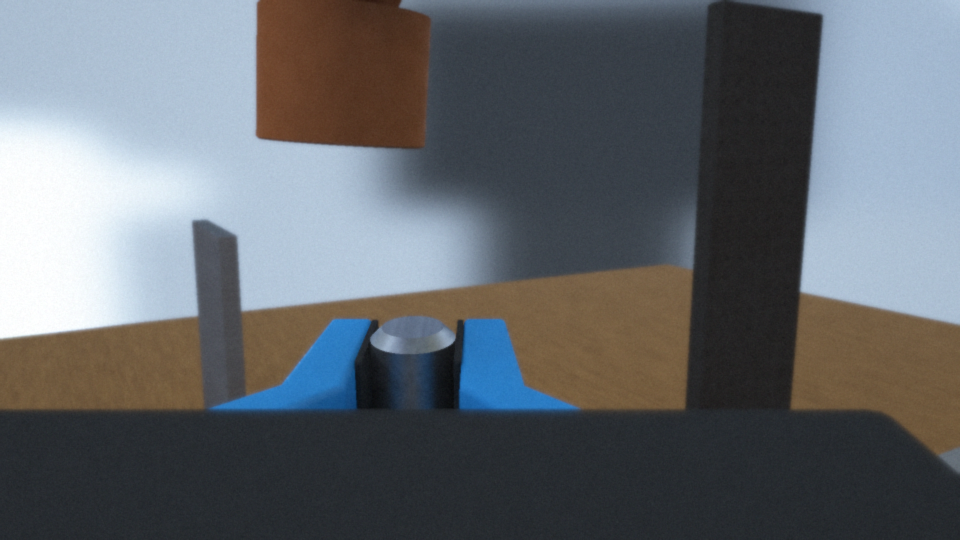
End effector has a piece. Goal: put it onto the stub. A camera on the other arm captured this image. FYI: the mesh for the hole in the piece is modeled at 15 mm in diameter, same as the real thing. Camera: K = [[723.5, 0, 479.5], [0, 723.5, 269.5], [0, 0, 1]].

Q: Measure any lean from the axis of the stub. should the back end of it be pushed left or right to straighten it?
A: left

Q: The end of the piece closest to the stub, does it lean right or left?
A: It leans left.

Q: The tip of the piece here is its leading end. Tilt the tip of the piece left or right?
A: Right

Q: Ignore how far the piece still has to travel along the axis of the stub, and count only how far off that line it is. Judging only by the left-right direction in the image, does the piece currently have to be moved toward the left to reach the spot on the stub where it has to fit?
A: No

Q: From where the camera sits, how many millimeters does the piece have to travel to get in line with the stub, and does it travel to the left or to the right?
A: 9.3 mm, to the right

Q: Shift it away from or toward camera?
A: Away

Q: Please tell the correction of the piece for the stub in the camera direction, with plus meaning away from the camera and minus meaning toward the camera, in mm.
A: +8.5 mm

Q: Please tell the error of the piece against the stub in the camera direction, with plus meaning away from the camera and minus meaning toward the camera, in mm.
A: -8.5 mm

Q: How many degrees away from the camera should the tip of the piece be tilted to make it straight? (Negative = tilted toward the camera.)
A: 5°

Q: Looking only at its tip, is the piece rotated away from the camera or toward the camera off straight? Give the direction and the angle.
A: Toward the camera, 5°

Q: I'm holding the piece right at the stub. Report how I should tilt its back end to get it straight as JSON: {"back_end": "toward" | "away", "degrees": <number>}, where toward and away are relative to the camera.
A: {"back_end": "toward", "degrees": 5}
